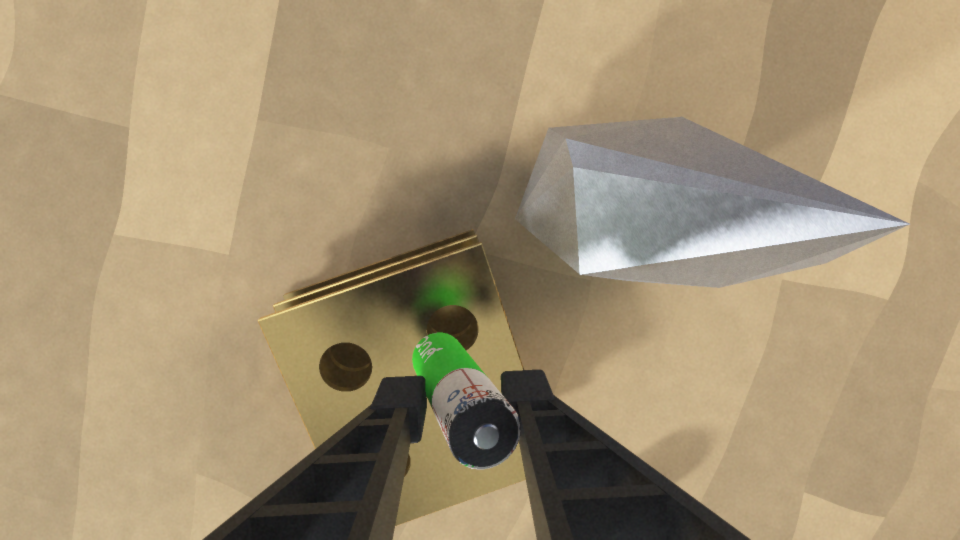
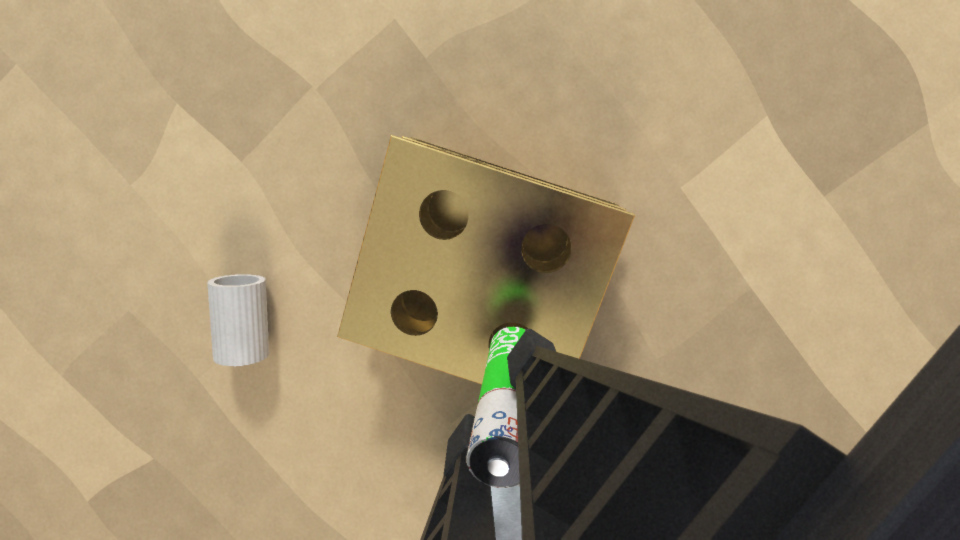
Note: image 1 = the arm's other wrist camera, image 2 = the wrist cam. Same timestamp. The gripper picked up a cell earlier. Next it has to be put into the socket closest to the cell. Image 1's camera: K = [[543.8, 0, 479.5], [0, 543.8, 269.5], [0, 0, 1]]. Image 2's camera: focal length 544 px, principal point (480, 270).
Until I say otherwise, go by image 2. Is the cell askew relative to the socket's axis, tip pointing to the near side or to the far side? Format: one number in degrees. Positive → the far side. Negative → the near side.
-10
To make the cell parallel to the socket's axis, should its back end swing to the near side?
yes
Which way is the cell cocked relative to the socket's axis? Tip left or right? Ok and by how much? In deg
right, 2 deg
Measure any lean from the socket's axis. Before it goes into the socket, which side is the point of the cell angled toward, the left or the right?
It's angled toward the right.
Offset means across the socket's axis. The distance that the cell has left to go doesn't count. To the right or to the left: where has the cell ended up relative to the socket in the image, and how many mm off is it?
To the right, 0.6 mm
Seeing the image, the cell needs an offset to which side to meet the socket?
The left
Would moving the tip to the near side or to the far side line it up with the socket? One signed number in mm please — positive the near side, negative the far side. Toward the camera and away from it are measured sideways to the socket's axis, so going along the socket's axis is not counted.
-5.4
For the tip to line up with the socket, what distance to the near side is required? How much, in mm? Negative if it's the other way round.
-5.4
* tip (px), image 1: (437, 357)
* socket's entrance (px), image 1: (452, 330)
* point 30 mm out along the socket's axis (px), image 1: (458, 367)
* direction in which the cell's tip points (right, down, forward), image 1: [-0.26, -0.14, 0.96]
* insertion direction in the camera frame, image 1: [-0.09, -0.20, 0.97]
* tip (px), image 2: (514, 347)
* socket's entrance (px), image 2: (512, 345)
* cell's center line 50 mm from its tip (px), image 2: (498, 463)
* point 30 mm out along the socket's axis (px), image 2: (510, 383)
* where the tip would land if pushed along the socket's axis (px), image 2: (515, 329)
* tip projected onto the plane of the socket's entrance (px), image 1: (436, 338)
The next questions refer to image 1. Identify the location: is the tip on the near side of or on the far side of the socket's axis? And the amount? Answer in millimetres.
far side, 2.1 mm
